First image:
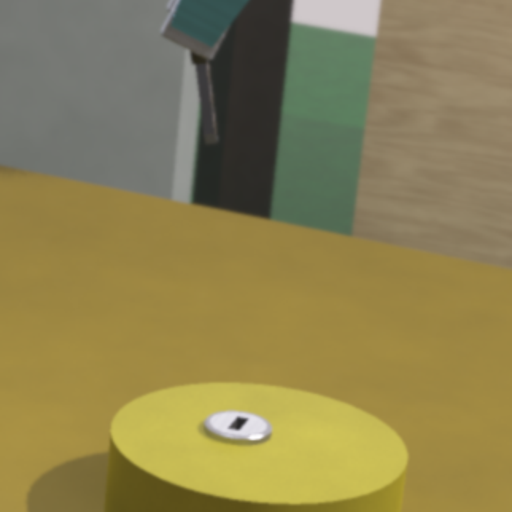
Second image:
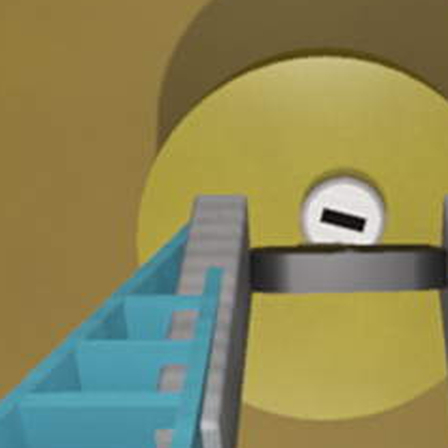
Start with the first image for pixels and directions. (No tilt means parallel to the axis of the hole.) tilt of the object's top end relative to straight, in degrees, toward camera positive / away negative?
-3°

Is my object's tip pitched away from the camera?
No.

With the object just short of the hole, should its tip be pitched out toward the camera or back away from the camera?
Back away from the camera

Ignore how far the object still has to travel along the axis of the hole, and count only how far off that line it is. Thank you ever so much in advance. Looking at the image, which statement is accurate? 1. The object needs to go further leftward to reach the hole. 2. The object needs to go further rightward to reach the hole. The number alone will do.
2

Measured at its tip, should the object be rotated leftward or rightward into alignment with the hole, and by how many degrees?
Leftward, 12°

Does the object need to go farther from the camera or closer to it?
Farther from the camera, by 3.0 mm.

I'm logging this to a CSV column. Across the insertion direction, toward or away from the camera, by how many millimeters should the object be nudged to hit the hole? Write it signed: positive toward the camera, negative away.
-3.0
